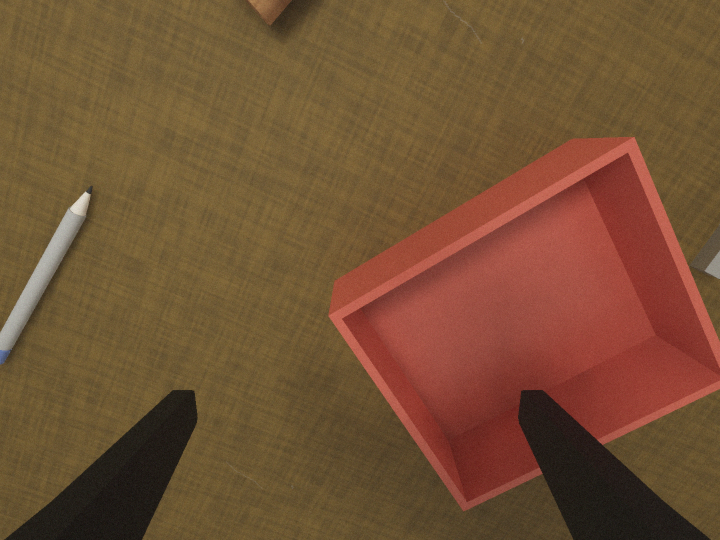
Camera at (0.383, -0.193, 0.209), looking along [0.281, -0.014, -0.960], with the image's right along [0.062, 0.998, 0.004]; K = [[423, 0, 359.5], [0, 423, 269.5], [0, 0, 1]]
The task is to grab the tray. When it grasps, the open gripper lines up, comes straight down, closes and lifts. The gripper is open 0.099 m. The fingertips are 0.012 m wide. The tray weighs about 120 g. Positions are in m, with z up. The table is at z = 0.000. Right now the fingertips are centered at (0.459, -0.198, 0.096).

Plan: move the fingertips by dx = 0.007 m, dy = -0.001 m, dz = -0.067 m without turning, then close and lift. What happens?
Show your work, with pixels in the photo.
Open fingertips: (248, 332) and (462, 332)
Their height above the table: 0.029 m
Way in: clear.
The fingers overlap it by 0.018 m from their tips.
Width at the pads: 0.014 m
Once gripped, the pads press on it head-on.
Weight: about 120 g
Center of mass: (512, 320), 0.076 m horizontally from the middle of where it's gripped
The pads can hold that.
Answer: It's held firmly, and lifts cleanly.

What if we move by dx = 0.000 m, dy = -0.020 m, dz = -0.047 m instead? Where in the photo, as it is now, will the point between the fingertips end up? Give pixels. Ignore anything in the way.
(309, 340)

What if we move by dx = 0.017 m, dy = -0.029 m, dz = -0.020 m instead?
(280, 415)

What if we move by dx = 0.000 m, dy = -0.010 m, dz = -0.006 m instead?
(327, 395)

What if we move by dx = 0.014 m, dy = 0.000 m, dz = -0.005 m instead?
(360, 433)

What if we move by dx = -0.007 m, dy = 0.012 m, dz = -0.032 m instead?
(389, 335)

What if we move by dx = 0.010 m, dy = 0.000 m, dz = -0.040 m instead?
(359, 369)

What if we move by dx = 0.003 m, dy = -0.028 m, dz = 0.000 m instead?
(267, 418)
